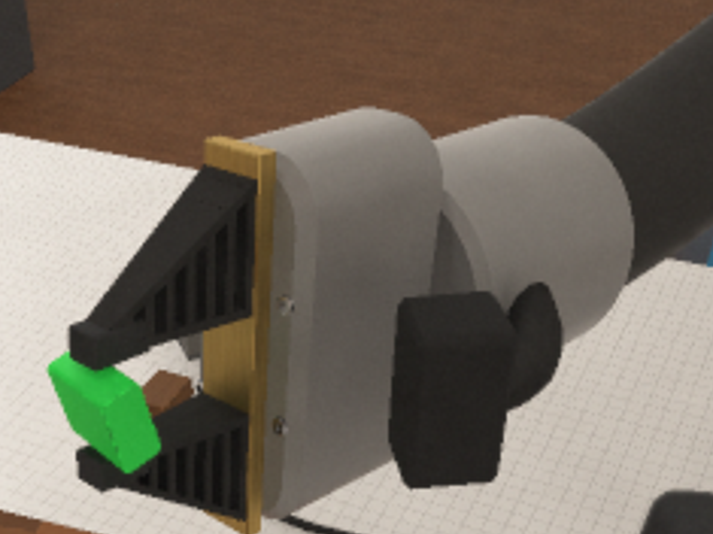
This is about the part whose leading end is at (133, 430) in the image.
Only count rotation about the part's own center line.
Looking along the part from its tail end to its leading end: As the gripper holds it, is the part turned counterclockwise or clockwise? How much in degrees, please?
19° clockwise
